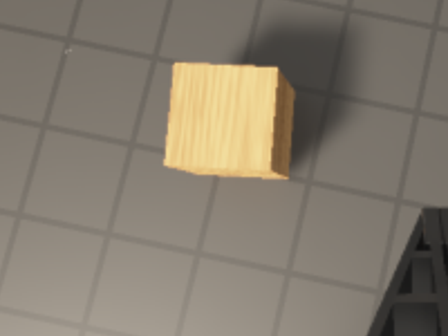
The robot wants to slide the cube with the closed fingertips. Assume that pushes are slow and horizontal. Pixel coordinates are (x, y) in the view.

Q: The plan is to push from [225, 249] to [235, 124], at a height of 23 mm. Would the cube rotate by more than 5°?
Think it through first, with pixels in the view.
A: In the view, it goes mostly up.
The center of mass is at [235, 124].
The push's line passes through the center of mass.
Pushing up, through the center of mass, slides it with almost no turn.
Answer: No
